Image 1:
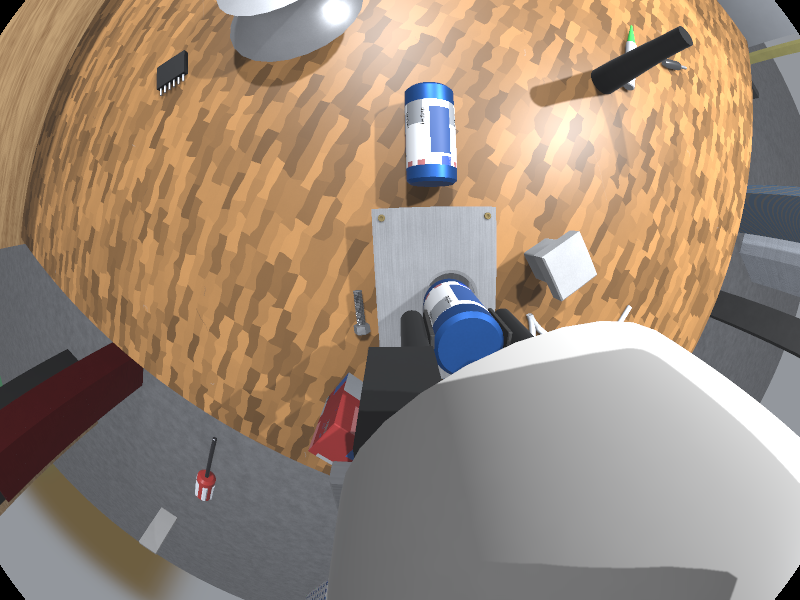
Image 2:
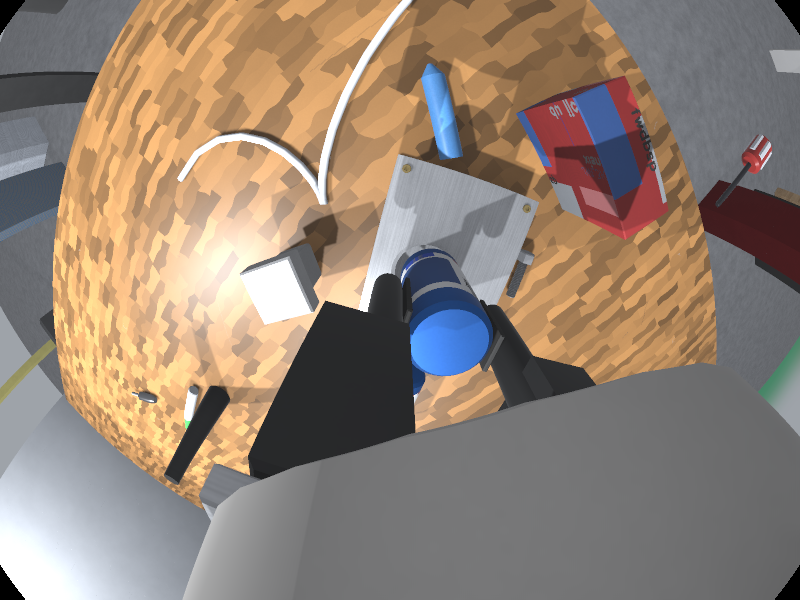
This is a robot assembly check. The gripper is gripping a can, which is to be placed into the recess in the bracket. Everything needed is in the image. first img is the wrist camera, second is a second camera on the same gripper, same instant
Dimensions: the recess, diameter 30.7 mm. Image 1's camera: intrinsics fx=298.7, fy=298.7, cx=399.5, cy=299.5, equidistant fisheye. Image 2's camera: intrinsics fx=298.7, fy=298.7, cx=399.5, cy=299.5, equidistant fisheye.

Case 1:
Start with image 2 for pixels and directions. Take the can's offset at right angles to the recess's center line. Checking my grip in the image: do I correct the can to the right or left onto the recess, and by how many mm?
Left, 2.6 mm
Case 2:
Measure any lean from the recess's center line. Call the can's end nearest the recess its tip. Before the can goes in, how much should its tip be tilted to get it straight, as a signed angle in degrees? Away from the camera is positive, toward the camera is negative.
-2°
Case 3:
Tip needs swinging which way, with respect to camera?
Toward the camera.
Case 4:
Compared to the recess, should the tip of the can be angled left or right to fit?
Right.
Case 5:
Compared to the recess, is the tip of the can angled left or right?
Left.
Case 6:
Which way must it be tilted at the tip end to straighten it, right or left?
right
